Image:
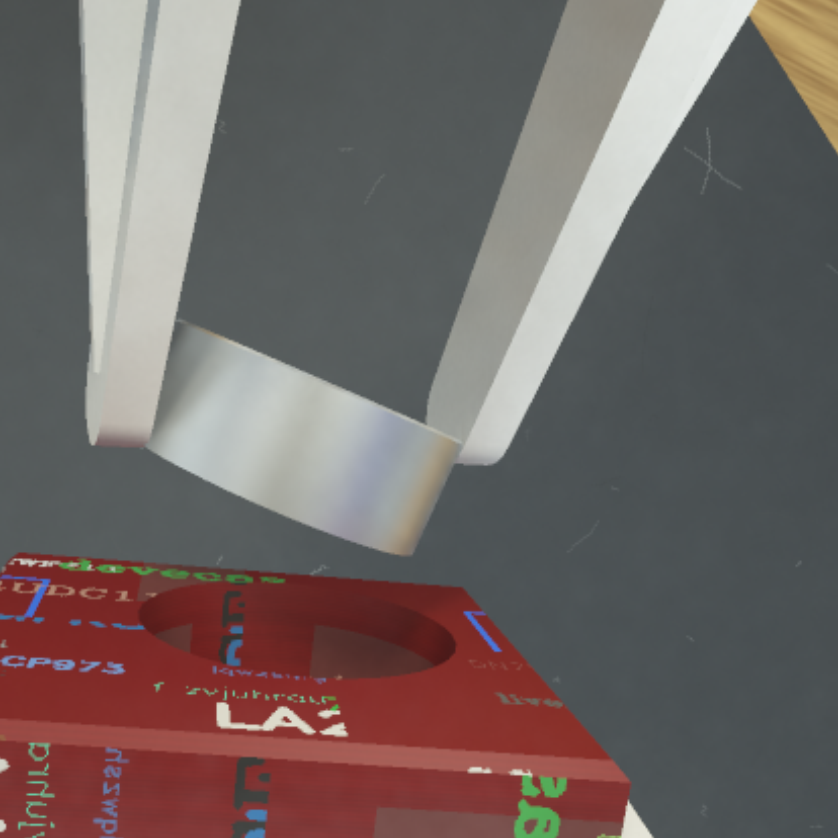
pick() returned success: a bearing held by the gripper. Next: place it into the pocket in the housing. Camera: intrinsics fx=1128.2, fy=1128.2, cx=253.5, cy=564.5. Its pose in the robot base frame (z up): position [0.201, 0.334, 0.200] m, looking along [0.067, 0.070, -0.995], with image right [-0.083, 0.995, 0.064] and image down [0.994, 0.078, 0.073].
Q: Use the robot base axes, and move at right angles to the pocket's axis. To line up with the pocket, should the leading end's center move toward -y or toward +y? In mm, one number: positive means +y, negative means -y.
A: 3.4

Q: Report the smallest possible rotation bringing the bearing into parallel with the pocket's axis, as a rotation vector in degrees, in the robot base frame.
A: [3, 2, 18]

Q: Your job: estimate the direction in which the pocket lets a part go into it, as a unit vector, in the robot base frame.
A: [0.99, 0.00, -0.17]

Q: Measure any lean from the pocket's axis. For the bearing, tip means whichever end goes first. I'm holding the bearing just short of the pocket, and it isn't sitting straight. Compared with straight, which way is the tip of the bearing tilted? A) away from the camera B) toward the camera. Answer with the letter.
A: B

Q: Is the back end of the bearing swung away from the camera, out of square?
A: Yes

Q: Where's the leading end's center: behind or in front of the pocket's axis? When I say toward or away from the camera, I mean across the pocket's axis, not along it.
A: behind

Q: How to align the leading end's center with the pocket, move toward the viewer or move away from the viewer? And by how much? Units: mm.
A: toward, 4.3 mm

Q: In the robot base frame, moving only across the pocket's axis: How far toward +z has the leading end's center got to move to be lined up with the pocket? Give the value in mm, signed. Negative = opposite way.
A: 4.6

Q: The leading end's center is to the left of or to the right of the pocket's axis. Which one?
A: left

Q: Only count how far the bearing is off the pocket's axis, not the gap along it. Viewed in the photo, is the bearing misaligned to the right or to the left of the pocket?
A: Left

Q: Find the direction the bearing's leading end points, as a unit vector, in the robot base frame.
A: [0.94, -0.31, -0.12]

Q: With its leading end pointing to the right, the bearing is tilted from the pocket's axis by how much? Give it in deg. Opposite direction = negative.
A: -18

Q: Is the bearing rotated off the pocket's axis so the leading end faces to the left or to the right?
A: left

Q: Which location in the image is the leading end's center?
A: [272, 491]

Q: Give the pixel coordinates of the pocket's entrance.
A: [296, 623]

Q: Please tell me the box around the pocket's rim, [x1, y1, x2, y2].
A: [138, 581, 455, 678]

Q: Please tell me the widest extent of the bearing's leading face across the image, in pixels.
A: 305 px

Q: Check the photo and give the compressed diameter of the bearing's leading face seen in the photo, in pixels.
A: 31 px

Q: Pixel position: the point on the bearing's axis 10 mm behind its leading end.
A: [311, 402]

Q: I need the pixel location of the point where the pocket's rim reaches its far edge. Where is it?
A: [298, 584]

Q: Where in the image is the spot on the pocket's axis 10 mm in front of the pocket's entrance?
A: [306, 529]

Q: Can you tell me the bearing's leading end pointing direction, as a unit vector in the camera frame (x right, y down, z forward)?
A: [-0.39, 0.90, 0.17]

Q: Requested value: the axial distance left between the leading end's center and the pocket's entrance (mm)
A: 12.7 mm

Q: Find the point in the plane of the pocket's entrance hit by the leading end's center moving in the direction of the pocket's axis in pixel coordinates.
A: [261, 608]

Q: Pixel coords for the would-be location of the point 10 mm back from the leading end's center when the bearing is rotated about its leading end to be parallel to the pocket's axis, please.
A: [282, 395]
